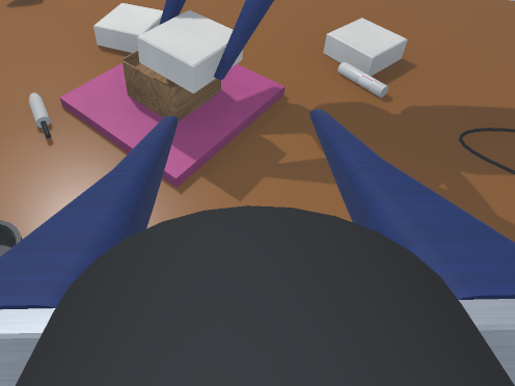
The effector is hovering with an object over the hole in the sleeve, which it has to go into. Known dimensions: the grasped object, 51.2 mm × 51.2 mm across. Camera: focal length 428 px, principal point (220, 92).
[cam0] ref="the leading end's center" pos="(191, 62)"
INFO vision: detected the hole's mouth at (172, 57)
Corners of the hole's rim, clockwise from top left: (122, 59), (172, 32), (221, 55), (172, 87)
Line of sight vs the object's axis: 54.7 degrees
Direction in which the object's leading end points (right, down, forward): [-0.04, 0.77, 0.63]
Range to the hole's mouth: 32.8 cm
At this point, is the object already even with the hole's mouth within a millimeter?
No
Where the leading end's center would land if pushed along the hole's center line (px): (191, 74)
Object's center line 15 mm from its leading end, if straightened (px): (190, 44)
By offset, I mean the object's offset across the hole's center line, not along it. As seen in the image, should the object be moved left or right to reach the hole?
Left
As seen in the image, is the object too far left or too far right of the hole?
Too far right
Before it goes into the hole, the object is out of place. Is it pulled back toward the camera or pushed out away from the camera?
Pulled back
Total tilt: 1.8 degrees
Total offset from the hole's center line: 26 mm
